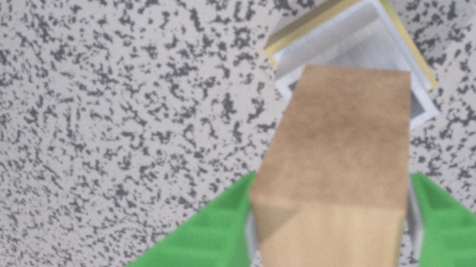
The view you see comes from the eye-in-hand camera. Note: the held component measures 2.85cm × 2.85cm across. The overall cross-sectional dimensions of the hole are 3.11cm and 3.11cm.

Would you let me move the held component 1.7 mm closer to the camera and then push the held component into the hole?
No. That move goes the wrong way. Tilt the held component's rear end 11 degrees right and 7 degrees closer to the camera, pivoting on its leading end. Turn it 33 degrees counterclockwise, as seen from its rear end. Move the held component 1.7 mm farther from the camera. Then push it straight in.
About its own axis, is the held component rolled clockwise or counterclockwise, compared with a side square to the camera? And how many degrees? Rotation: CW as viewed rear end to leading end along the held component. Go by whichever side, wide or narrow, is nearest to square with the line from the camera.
counterclockwise, 9 degrees
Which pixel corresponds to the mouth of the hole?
[358, 99]
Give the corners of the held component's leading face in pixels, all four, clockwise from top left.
[311, 65], [406, 72], [400, 147], [314, 139]
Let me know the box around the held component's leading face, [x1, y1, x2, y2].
[311, 65, 406, 147]
